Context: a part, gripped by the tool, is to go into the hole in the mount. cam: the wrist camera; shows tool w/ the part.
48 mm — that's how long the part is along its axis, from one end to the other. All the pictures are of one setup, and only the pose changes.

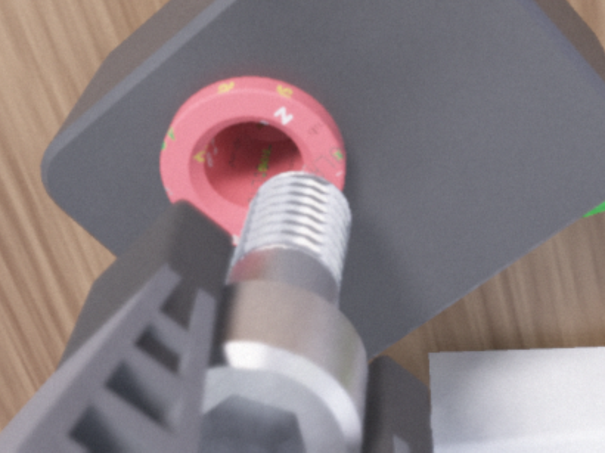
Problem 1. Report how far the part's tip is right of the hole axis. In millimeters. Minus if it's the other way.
8.8
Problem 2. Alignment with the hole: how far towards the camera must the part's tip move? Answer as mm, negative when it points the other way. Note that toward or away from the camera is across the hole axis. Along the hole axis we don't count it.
2.6
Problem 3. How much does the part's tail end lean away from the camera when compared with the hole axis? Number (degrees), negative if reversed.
-1
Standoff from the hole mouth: 4.8 mm

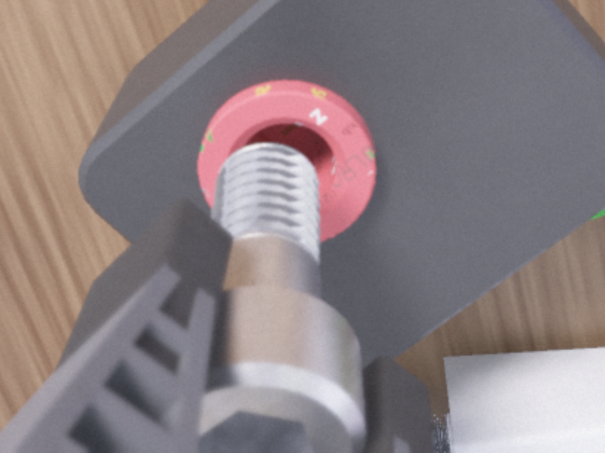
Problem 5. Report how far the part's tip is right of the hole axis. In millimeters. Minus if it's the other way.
-2.8
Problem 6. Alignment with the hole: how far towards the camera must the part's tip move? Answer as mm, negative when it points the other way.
-3.9
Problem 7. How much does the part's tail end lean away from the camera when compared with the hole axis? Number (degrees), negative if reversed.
8
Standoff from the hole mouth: 10.6 mm

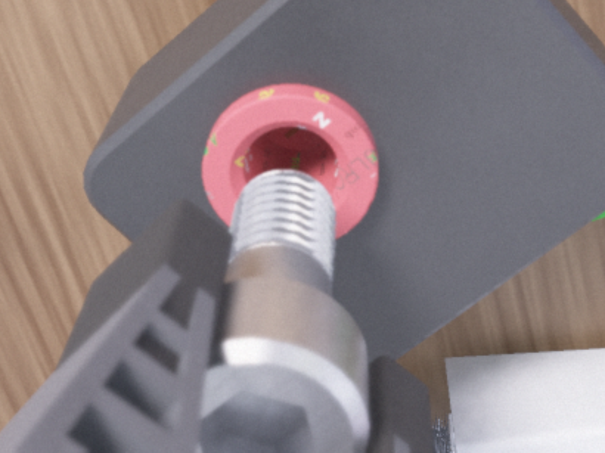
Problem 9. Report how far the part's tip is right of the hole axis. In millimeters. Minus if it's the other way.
0.0
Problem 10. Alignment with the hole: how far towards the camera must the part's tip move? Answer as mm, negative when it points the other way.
0.0
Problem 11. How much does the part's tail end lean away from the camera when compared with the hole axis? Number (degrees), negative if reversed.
0
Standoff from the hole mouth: 11.3 mm
